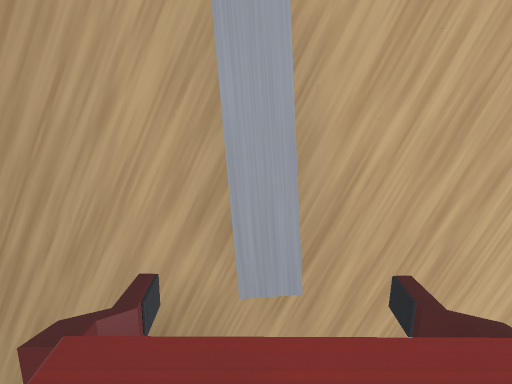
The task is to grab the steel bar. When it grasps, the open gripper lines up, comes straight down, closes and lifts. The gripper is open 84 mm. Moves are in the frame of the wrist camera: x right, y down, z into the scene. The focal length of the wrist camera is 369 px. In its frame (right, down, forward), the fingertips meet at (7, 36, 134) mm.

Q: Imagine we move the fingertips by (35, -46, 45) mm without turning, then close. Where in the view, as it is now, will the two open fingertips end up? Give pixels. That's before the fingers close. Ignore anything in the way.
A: (255, 169) and (428, 171)

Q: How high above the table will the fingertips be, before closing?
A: 13 mm

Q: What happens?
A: A finger hits the steel bar on the way in.

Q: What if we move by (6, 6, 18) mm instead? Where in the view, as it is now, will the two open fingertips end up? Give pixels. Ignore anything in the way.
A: (186, 293) and (389, 294)

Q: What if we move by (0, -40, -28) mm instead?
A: (133, 176) and (425, 180)
